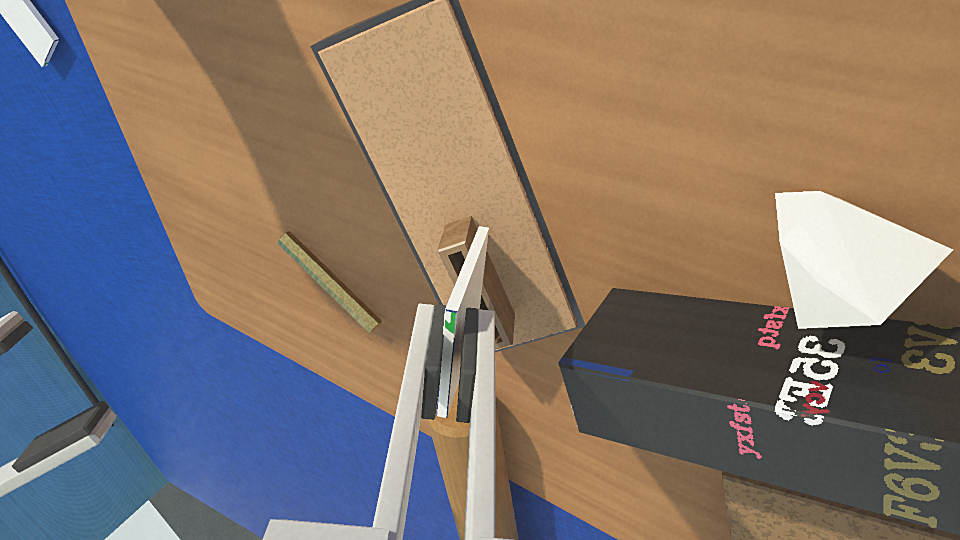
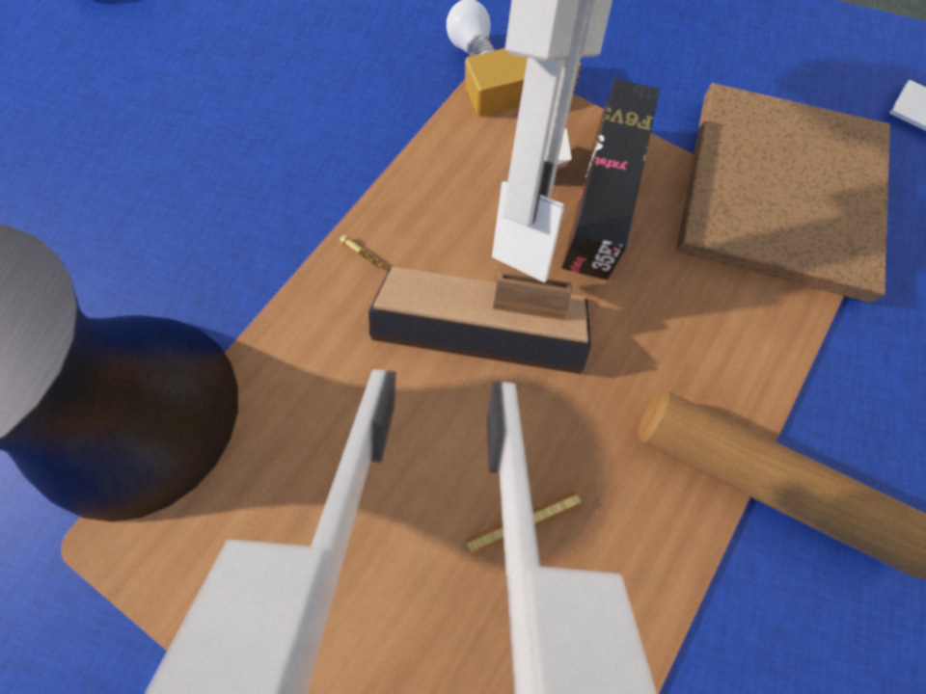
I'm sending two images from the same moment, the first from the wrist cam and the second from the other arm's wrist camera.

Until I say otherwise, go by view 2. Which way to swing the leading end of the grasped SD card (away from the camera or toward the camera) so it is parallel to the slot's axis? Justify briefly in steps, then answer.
Leading end at (519, 268)
10 mm back along its center line: (523, 246)
If it were straight, that would be at (523, 245)
The difference has a component of 1.2 px toward the camera
At about 1.27 px/mm, that's 1.2 / 1.27 = 0.9 mm
Its back end leans asin(0.9 / 10) = 5° that way, so its leading end points away from the camera
=> Toward

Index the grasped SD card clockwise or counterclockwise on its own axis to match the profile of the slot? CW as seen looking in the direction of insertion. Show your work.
Across its leading end, its midline runs from (493, 256) to (545, 281)
Matched to the slot, that would run from (488, 263) to (549, 272)
So it's rolled about 28° clockwise
=> Counterclockwise

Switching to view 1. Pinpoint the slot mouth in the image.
(476, 299)

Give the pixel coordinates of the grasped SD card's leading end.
(478, 275)

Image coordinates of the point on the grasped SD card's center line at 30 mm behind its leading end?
(448, 360)

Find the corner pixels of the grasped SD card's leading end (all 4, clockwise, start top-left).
(479, 225), (489, 227), (478, 321), (469, 319)

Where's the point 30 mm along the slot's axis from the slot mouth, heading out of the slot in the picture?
(461, 383)

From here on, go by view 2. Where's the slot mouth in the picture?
(534, 281)

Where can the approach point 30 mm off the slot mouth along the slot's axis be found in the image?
(550, 208)

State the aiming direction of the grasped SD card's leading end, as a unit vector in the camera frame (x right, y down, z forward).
[-0.07, 0.70, 0.71]

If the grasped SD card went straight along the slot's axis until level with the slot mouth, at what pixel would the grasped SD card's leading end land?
(518, 273)

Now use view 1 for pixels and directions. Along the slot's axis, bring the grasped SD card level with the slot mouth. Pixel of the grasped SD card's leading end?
(479, 270)
